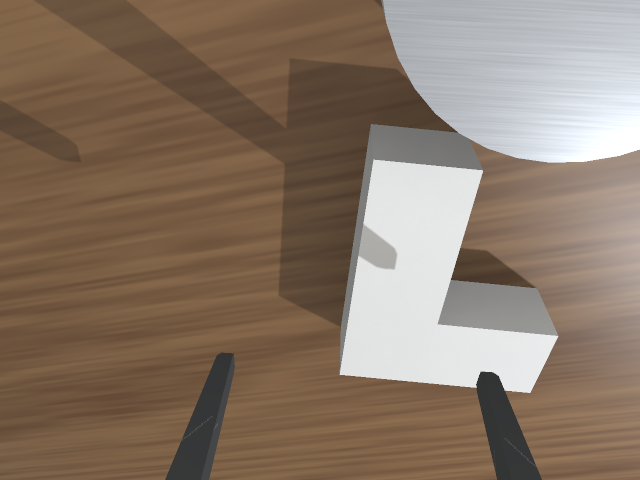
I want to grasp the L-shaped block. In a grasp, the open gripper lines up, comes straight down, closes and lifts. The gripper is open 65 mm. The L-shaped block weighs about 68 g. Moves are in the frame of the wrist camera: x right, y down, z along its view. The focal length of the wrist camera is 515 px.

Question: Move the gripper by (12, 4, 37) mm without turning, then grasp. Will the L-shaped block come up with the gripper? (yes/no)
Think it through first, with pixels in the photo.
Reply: Open fingertips: (288, 347) and (480, 361)
Their height above the table: 20 mm
Way in: a finger hits the L-shaped block at (494, 363).
Answer: no

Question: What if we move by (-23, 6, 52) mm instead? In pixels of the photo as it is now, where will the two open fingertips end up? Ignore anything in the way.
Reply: (195, 342) and (372, 355)
